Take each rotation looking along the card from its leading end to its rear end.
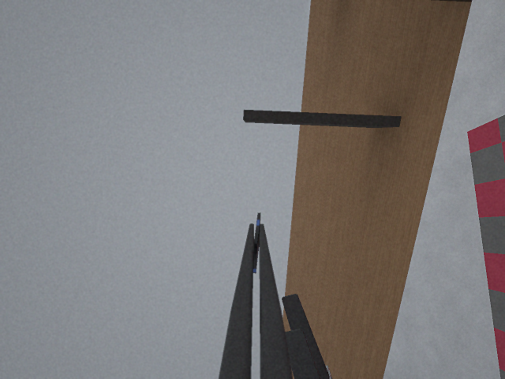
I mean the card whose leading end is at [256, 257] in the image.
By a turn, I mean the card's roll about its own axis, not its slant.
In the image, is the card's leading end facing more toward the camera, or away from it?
Away
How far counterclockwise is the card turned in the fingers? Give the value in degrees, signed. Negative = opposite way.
+5
